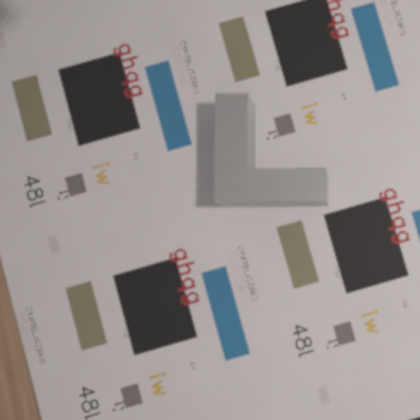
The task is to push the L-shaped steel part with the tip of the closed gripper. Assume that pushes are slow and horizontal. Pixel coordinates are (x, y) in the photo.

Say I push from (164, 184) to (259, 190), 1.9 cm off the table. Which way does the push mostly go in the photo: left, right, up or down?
right

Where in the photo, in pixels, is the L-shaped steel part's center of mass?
(258, 166)

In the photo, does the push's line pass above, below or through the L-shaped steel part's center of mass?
Below it

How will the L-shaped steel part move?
It slides, and turns counterclockwise by about 40° (seen from above).
